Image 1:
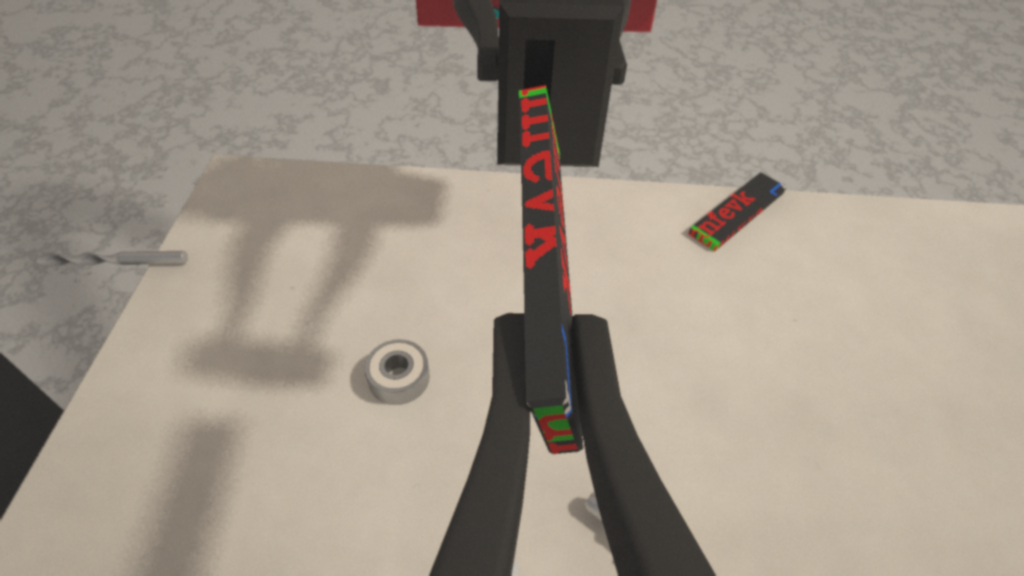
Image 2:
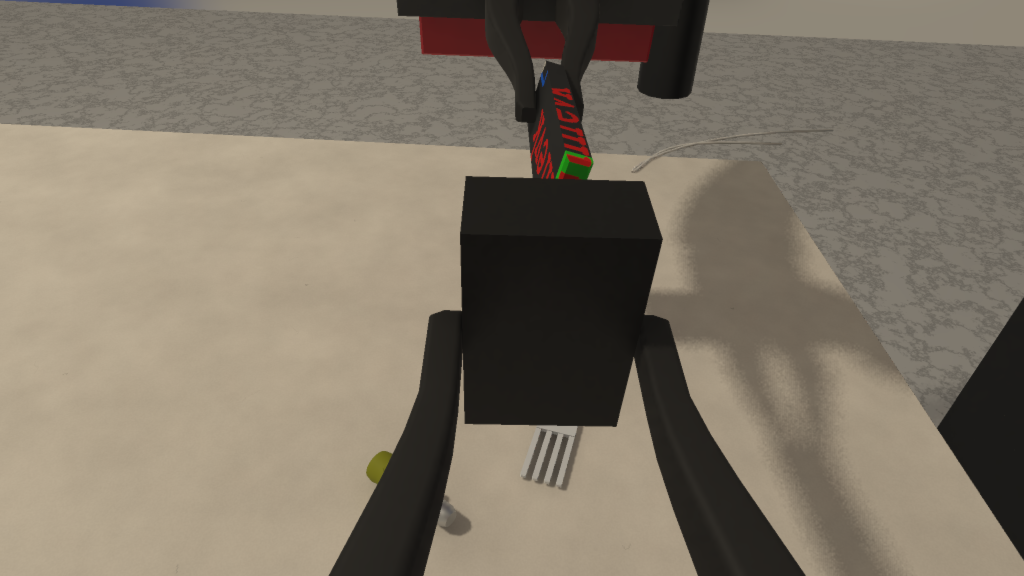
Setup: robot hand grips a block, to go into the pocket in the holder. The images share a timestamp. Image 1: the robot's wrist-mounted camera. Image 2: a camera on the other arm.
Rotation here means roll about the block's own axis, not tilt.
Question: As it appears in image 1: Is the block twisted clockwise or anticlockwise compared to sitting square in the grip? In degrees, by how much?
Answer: anticlockwise, 14.5 deg
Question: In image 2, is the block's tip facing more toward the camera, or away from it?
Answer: toward
